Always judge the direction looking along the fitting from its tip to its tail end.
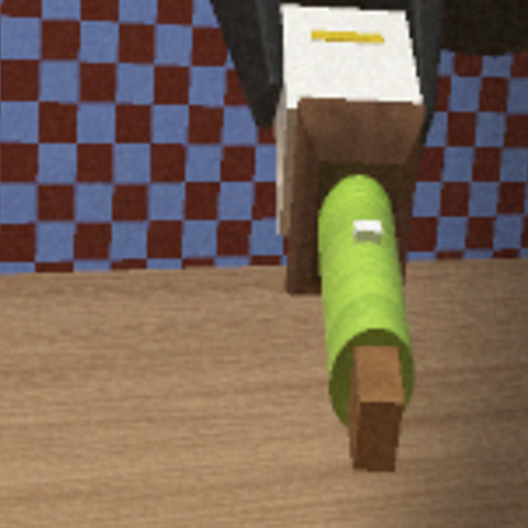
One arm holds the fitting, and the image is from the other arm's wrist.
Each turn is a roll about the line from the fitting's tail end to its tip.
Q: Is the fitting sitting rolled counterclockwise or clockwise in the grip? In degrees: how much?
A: 10° counterclockwise
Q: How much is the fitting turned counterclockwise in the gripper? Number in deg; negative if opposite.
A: 10
